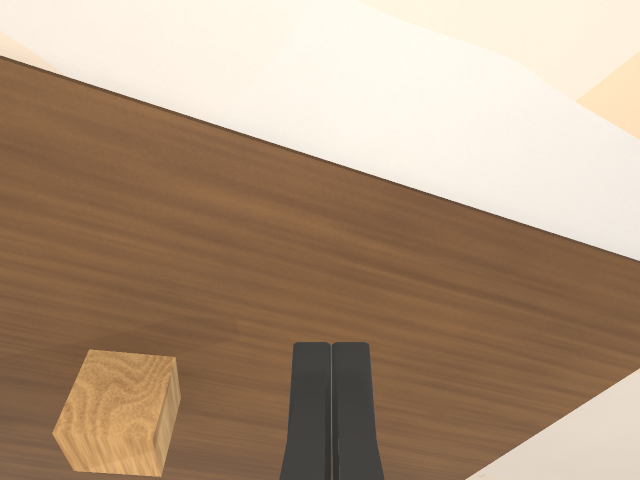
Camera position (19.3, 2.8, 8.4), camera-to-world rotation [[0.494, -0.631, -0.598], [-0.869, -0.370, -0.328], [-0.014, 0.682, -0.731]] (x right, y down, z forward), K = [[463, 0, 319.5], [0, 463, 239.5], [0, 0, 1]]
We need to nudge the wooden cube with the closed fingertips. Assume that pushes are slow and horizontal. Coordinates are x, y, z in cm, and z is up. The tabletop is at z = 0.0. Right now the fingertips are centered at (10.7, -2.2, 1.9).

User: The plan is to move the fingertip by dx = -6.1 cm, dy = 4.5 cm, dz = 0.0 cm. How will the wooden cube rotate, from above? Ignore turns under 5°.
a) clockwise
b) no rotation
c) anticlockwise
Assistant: c
